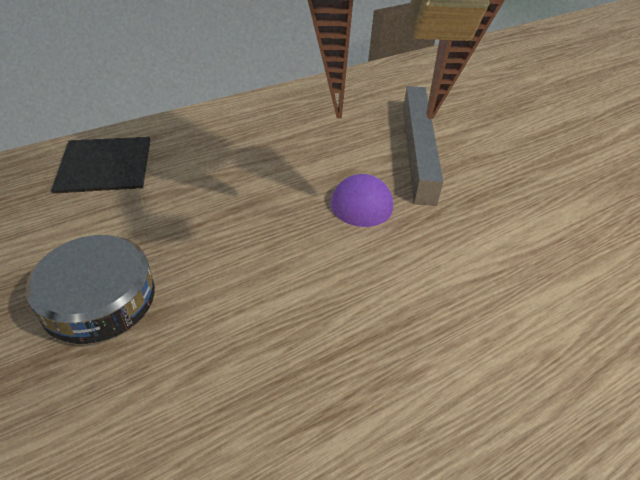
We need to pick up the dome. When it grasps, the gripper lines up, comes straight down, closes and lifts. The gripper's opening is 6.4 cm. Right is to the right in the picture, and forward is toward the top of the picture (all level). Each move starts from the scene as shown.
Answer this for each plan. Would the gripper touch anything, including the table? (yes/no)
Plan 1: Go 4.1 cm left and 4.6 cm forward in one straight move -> no
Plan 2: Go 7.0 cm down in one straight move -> no
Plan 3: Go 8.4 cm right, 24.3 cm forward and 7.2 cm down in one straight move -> no
